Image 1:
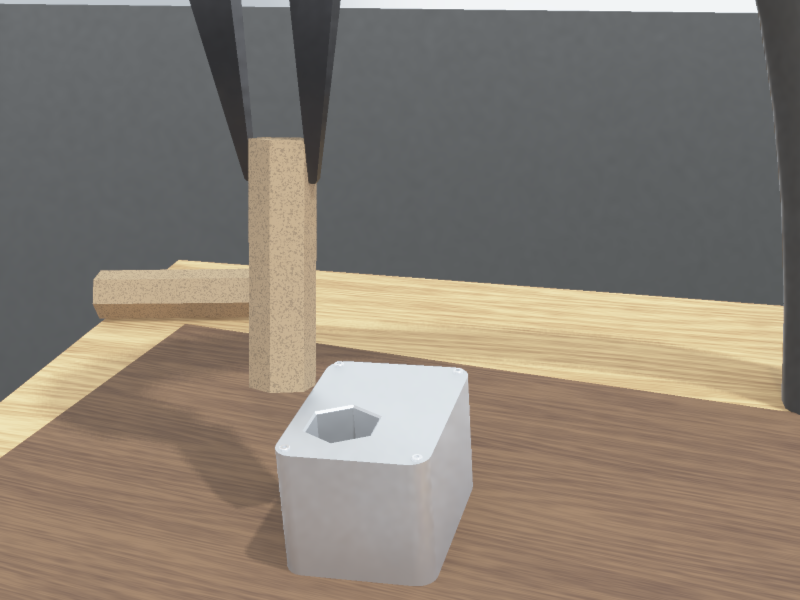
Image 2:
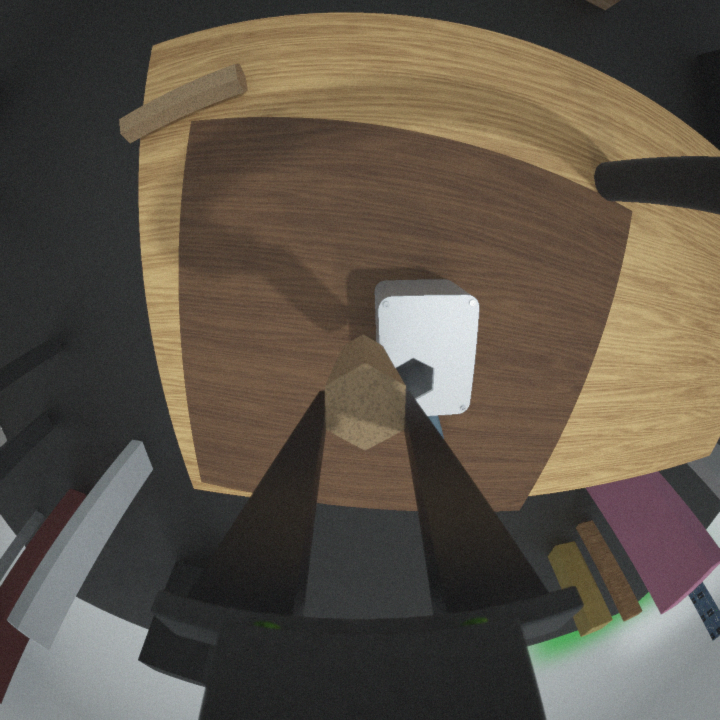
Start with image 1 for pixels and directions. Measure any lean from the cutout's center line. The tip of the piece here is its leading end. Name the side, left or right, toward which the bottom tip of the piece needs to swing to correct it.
right

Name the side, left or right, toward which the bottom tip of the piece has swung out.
left

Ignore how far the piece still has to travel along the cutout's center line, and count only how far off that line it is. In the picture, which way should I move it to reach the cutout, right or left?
right

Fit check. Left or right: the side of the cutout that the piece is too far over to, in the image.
Left

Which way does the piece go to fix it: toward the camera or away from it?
Toward the camera, 34 mm.

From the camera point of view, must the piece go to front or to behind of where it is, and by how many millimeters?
To front, 34 mm

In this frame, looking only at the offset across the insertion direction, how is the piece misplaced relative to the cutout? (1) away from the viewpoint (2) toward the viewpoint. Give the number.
1

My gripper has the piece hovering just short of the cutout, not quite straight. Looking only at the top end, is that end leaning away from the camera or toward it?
Away from the camera.
